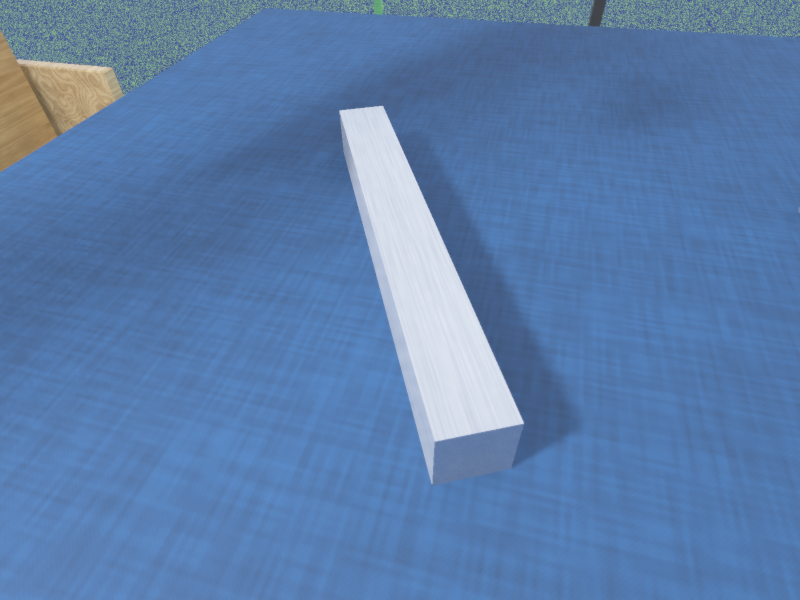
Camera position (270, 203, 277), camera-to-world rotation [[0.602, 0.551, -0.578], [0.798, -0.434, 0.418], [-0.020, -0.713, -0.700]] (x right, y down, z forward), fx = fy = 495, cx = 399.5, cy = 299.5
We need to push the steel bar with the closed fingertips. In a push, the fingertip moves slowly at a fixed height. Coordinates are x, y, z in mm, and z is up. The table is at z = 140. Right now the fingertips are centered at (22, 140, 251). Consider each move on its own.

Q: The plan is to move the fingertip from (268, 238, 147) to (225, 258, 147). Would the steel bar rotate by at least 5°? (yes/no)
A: no

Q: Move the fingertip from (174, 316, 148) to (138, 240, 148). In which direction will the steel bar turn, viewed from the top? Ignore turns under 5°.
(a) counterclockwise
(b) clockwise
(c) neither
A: b

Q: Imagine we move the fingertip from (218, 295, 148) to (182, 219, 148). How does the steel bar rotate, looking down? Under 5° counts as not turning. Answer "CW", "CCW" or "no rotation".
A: CW

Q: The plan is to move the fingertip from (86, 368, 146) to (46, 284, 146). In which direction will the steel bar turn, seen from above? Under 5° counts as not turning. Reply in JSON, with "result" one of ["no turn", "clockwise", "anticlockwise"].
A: {"result": "anticlockwise"}

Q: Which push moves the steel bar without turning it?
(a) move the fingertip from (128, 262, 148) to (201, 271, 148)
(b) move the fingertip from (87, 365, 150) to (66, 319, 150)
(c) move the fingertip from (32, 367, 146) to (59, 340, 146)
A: (c)

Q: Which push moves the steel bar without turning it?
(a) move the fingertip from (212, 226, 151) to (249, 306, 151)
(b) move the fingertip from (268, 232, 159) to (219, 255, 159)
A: (b)

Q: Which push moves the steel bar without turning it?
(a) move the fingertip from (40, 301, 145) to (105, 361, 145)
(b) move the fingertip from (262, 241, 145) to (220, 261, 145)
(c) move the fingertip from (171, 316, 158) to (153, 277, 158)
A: (b)
